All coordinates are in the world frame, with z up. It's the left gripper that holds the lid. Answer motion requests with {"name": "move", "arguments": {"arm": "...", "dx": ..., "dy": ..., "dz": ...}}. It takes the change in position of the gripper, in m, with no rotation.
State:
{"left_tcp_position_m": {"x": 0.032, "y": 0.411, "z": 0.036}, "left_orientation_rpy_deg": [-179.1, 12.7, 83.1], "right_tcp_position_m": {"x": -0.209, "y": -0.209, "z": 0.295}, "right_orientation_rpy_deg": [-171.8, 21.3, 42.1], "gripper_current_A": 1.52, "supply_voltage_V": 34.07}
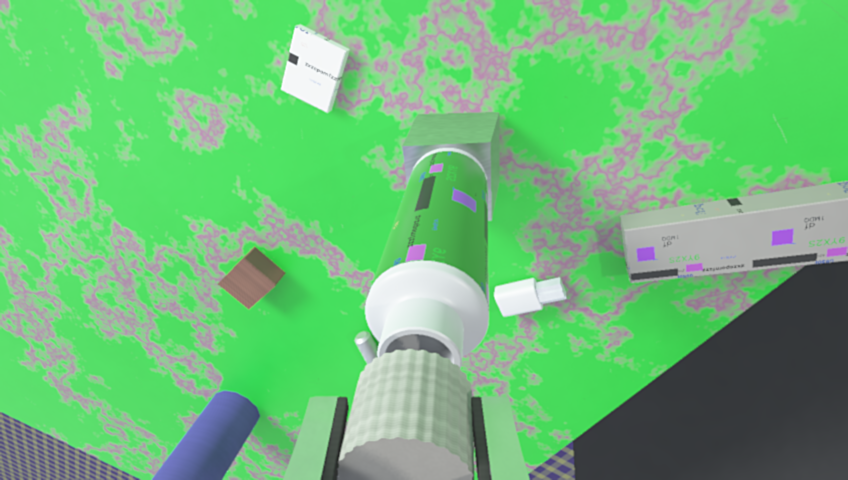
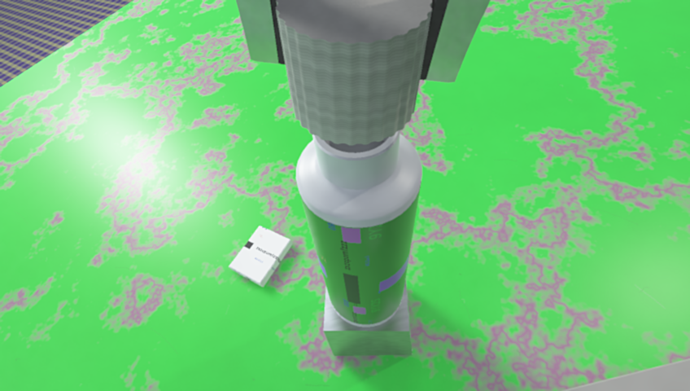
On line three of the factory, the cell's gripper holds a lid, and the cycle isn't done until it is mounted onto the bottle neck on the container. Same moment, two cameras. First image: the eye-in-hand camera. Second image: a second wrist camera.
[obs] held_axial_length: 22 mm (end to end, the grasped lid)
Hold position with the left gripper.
{"name": "move", "arguments": {"arm": "left", "dx": 0.000, "dy": 0.000, "dz": 0.000}}
